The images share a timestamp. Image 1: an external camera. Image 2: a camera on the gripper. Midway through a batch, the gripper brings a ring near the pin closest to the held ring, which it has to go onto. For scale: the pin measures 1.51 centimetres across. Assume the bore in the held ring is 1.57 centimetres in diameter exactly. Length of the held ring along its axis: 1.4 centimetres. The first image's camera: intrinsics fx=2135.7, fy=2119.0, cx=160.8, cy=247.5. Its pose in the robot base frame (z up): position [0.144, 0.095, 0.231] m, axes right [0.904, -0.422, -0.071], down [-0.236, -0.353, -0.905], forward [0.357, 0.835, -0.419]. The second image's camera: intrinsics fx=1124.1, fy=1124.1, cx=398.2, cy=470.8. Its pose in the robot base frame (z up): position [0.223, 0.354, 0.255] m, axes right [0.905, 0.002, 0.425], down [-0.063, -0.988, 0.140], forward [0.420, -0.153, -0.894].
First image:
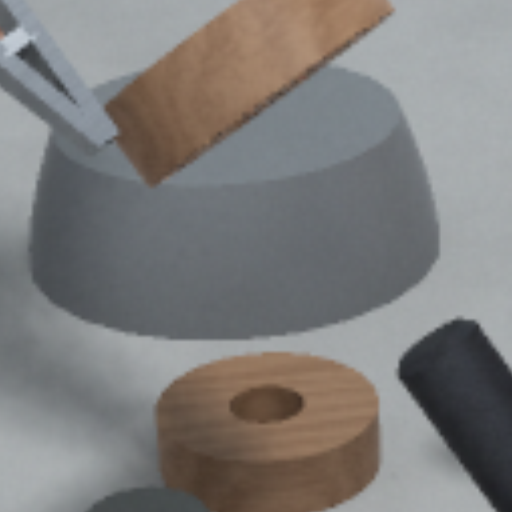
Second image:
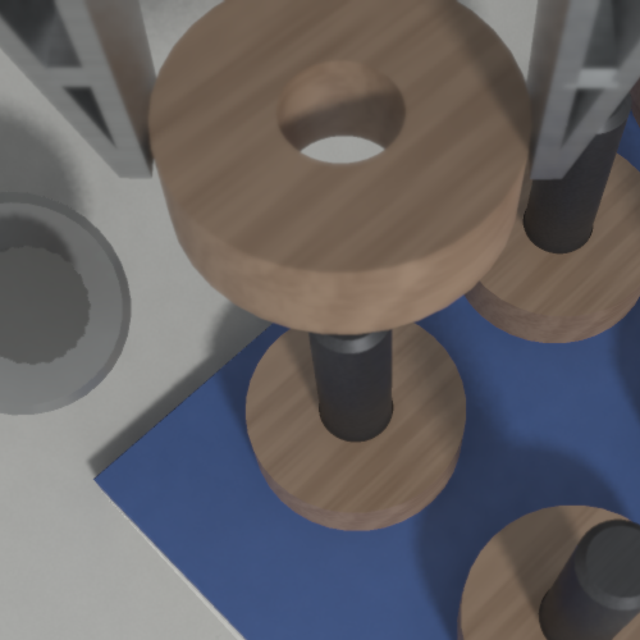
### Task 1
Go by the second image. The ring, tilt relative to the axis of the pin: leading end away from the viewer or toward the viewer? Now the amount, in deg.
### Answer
5° toward
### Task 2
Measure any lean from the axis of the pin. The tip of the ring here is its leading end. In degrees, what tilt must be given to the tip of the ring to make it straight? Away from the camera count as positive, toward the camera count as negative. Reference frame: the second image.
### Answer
+5°
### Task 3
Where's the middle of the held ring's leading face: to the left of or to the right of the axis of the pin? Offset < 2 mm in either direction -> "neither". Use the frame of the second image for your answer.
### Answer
neither
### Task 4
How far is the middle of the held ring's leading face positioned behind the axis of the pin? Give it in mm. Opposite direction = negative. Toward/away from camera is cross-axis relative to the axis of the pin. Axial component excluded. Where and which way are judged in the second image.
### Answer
-4.6
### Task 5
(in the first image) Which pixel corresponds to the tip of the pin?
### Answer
(430, 340)
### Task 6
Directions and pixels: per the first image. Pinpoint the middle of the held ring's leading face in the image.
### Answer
(272, 100)
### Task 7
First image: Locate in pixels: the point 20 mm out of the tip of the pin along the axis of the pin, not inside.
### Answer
(356, 238)
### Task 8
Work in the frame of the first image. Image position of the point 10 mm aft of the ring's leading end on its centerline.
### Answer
(233, 48)
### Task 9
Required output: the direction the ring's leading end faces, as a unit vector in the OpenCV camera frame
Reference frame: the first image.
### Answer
[0.59, 0.81, 0.00]
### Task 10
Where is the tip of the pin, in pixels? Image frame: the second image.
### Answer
(348, 309)
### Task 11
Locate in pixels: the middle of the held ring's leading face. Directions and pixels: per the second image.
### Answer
(343, 183)
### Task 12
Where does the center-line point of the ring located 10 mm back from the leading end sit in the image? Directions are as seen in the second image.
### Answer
(341, 132)
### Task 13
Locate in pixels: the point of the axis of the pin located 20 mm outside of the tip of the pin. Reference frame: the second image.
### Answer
(344, 250)
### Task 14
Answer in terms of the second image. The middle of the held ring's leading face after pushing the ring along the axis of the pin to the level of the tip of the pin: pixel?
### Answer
(353, 333)
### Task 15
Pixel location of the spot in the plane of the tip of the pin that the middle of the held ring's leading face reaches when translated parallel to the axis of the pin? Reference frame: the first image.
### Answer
(443, 337)
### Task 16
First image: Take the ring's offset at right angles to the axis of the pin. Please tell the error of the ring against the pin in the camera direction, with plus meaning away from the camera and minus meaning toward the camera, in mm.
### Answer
-4.2 mm
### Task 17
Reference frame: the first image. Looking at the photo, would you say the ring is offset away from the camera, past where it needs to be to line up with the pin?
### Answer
No
